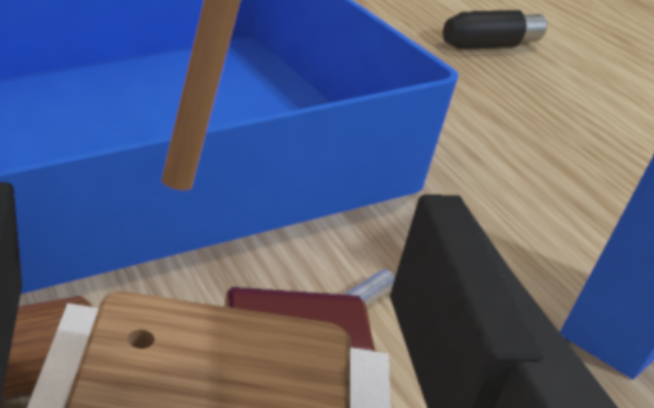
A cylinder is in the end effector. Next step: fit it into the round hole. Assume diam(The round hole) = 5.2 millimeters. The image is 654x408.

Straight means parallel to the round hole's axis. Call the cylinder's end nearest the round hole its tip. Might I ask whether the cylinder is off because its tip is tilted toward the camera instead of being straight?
Yes
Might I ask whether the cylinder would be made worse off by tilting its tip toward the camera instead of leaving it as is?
Yes
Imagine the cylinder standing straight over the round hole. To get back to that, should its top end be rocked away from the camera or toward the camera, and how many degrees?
Toward the camera, 11 degrees.
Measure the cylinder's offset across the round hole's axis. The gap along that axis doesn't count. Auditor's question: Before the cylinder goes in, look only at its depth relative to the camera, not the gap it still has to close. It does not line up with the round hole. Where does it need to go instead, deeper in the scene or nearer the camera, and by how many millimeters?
Deeper in the scene, 4 mm
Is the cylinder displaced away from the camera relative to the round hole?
No
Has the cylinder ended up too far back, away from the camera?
No
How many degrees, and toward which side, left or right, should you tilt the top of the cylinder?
9 degrees, left
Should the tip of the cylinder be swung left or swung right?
It should be swung right.
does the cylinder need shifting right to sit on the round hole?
no
